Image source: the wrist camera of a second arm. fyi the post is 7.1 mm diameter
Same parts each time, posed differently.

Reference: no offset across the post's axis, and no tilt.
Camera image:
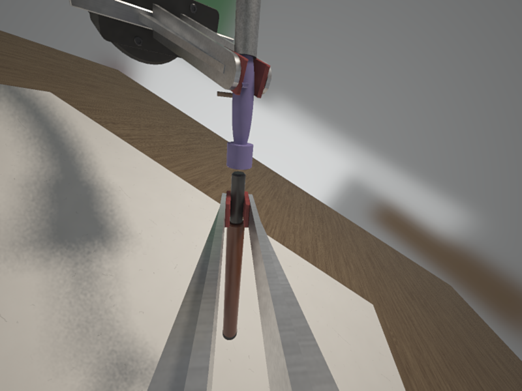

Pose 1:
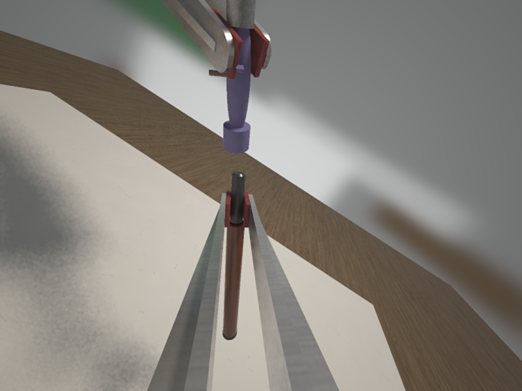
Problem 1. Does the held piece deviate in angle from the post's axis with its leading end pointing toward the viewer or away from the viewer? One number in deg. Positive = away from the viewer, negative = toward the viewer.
20
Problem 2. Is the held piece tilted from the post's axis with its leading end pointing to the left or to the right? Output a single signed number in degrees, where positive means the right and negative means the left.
1
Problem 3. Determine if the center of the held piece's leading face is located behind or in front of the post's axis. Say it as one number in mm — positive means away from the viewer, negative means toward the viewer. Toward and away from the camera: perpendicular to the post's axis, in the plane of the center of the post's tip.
2.9
